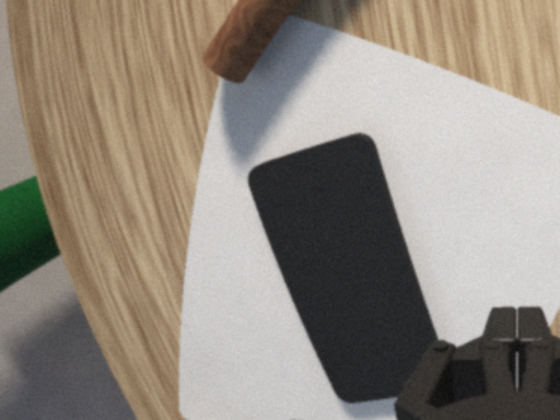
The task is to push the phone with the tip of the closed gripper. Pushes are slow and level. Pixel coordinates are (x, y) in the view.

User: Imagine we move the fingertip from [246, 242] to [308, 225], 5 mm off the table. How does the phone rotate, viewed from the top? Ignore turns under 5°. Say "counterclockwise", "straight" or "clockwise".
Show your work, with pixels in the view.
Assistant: In the view, it goes mostly right.
The center of mass is at [350, 282].
The push's line passes above the center of mass.
Pushing right, above the center of mass, turns it clockwise.
Answer: clockwise
